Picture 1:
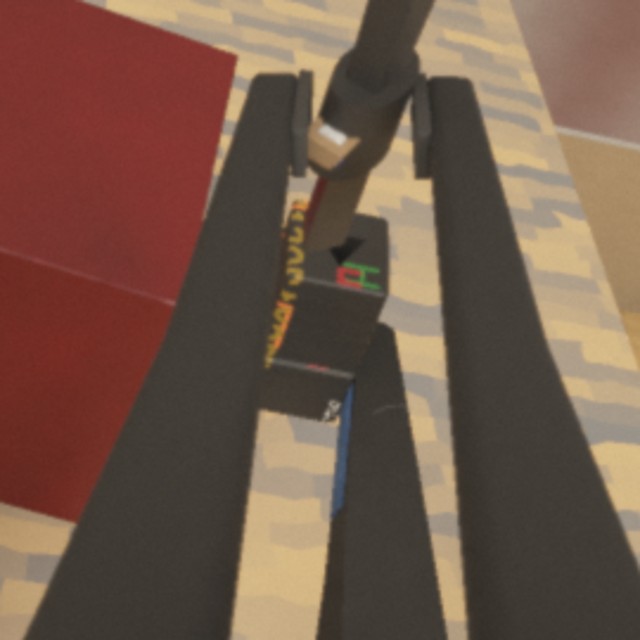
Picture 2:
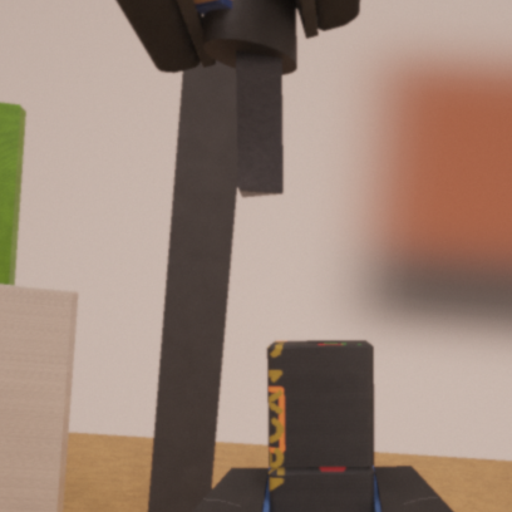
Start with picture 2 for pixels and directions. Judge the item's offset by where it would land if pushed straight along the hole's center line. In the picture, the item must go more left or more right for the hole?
More right
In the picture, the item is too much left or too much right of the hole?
Too much left
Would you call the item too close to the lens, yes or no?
Yes
